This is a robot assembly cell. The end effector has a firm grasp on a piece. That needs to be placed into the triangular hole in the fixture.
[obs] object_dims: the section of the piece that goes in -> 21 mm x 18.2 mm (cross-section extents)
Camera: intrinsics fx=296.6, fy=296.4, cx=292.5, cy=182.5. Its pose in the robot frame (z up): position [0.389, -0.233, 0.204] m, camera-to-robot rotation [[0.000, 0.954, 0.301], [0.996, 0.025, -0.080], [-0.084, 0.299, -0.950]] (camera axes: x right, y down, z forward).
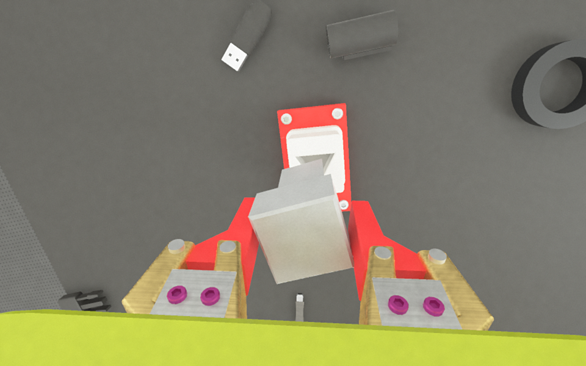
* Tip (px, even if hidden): (305, 174)
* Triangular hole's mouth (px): (315, 166)
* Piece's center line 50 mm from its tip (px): (303, 225)
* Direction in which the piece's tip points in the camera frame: [0.05, -0.40, 0.92]
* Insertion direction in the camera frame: [0.08, -0.30, 0.95]
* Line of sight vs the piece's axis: 21.7 degrees
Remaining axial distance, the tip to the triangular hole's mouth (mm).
Unclear from nearly end-on: about 10 to 28 mm. A look from the side would help.
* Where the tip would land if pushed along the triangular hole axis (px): (306, 164)
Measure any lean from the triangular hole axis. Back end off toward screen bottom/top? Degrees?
Toward screen bottom, 5.9°
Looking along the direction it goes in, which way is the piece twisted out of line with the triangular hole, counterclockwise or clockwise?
It's twisted 10.8° counterclockwise out of line.
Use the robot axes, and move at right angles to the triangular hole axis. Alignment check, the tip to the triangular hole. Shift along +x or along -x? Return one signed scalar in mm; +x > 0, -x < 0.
+1.0
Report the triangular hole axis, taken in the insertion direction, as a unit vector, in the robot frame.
[0.00, 0.00, -1.00]
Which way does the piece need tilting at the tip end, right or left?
Right
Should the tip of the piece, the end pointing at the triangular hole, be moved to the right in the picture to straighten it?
Yes
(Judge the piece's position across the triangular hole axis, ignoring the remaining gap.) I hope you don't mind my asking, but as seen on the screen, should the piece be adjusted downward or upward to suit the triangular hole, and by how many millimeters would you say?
Downward, 1.0 mm
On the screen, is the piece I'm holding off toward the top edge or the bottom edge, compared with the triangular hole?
top
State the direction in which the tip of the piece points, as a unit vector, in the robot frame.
[-0.10, -0.04, -0.99]
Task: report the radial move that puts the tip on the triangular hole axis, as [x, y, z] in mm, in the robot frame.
[1.0, 5.2, 0.0]
